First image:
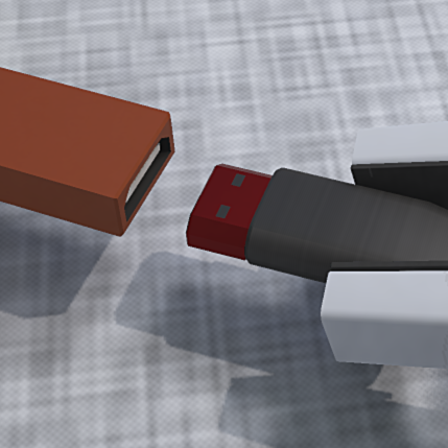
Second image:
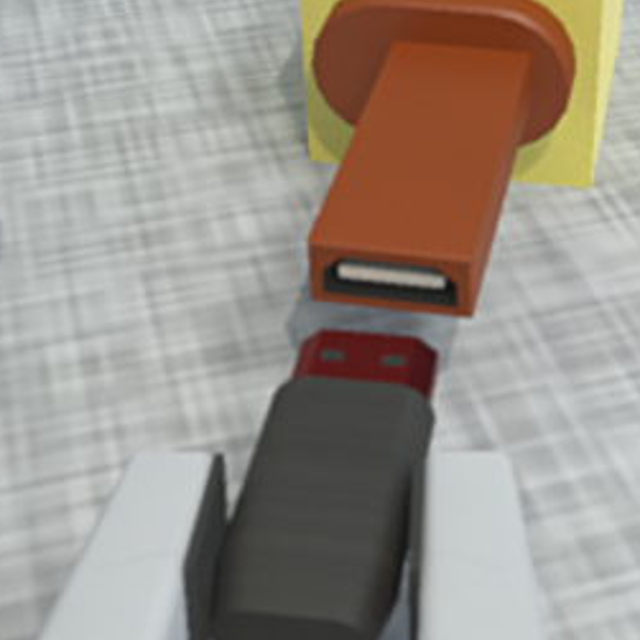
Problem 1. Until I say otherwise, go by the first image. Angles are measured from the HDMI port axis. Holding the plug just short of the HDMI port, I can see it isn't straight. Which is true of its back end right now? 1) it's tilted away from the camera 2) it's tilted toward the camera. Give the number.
1
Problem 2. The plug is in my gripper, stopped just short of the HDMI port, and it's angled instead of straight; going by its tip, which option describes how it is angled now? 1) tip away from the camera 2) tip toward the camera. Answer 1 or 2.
2
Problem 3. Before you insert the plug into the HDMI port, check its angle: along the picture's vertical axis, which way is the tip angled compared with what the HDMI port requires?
Down
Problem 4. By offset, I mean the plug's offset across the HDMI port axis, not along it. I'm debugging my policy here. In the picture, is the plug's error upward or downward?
Downward
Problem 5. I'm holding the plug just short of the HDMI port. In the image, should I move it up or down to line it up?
up
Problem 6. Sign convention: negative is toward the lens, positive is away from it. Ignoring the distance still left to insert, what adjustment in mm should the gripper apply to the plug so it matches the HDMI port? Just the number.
-1.5
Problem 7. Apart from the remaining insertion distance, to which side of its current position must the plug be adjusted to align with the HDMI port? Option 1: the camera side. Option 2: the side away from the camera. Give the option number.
1
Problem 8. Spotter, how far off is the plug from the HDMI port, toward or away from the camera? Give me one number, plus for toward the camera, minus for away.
-1.5 mm
